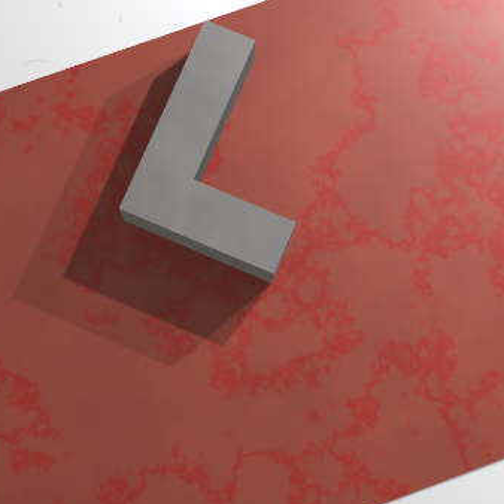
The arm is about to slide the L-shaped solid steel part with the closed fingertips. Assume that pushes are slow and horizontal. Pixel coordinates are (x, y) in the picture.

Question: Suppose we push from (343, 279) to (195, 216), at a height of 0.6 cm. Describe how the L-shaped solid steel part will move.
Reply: It slides, and turns clockwise by about 20° (seen from above).

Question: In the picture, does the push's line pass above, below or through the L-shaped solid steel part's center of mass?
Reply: Below it
